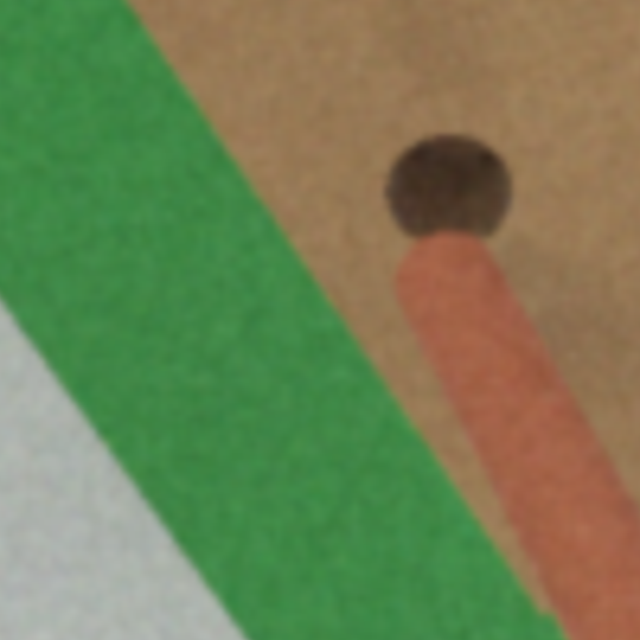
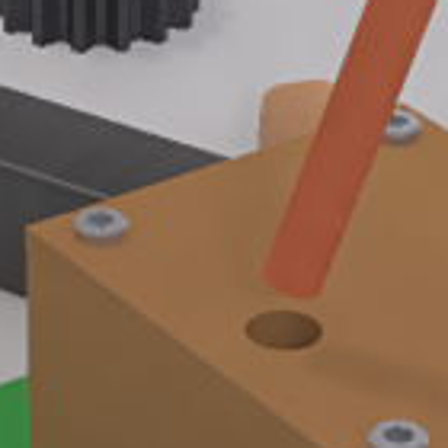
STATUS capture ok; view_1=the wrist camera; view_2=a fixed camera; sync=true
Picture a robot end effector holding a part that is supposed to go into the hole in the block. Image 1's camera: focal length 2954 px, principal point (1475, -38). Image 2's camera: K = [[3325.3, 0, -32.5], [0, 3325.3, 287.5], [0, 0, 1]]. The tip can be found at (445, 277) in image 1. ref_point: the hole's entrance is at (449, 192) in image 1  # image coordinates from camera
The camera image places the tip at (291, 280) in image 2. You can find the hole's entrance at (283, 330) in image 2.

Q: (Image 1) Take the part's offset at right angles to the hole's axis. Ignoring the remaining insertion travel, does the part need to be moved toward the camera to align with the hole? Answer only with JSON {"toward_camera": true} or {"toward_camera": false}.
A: {"toward_camera": true}

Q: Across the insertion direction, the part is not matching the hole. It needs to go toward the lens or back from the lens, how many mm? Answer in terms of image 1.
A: Toward the lens, 2.8 mm.

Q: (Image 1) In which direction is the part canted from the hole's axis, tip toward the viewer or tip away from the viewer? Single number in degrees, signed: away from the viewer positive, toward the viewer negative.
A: -2

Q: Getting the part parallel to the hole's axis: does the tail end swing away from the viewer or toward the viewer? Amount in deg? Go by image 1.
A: toward, 2 degrees

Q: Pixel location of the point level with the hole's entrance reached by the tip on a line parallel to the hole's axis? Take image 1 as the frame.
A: (452, 235)

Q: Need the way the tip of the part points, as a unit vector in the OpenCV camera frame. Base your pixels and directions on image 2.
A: [-0.26, 0.79, 0.55]

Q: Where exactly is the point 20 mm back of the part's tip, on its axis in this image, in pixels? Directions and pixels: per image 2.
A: (359, 108)

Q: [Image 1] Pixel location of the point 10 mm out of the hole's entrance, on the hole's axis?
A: (439, 248)

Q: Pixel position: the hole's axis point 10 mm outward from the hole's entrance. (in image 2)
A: (287, 241)

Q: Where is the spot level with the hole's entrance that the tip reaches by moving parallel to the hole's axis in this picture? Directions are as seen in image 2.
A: (289, 345)

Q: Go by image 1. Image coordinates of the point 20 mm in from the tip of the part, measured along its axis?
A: (528, 431)

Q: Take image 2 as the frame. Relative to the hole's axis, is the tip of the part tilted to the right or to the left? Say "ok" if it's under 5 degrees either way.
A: left
